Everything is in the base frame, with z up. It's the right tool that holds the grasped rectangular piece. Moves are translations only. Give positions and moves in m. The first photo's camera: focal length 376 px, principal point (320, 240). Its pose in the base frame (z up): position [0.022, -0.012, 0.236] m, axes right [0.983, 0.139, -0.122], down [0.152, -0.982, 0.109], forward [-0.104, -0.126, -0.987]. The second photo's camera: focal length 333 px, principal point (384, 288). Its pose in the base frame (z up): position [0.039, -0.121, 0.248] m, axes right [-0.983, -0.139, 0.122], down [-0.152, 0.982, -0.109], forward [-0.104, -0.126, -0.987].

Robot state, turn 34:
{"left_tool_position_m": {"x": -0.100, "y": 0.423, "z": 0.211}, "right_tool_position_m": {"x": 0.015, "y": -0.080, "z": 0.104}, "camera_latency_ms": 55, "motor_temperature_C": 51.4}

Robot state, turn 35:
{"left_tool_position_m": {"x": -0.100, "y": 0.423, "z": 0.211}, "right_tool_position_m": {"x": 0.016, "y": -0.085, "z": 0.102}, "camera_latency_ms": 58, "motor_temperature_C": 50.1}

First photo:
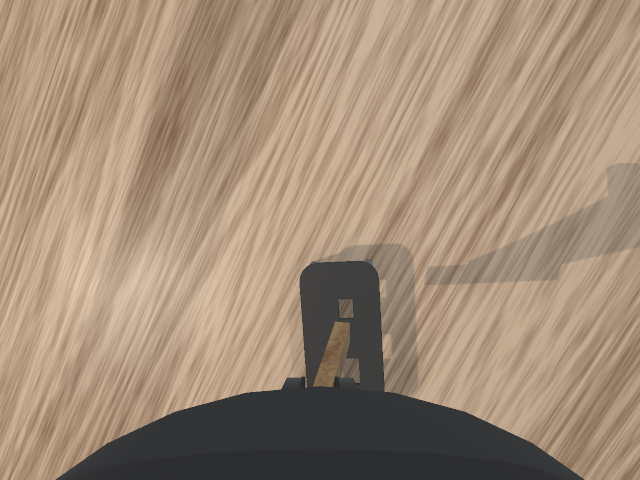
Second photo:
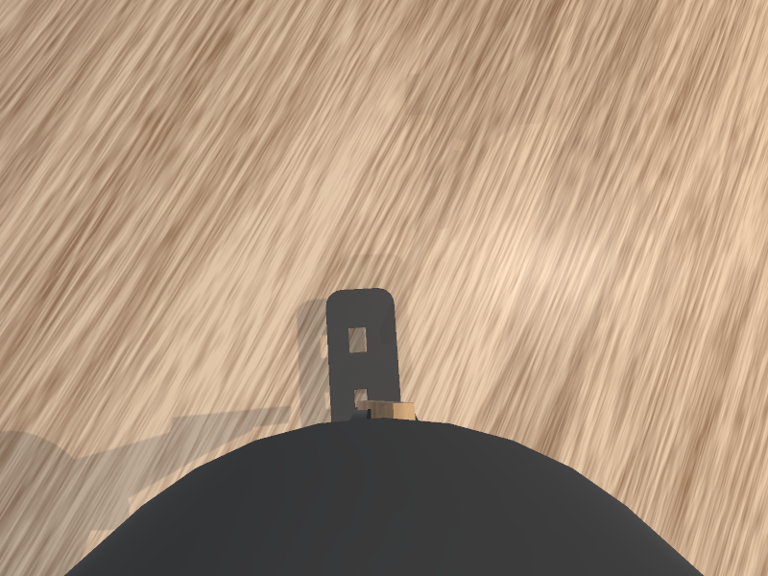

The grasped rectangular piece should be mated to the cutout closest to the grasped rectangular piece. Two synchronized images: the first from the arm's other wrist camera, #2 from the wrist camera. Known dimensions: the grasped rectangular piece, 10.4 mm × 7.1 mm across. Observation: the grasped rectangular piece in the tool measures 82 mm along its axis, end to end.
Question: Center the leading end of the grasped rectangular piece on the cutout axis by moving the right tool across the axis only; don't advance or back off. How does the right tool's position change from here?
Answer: {"x": 0.000, "y": 0.001, "z": 0.000}
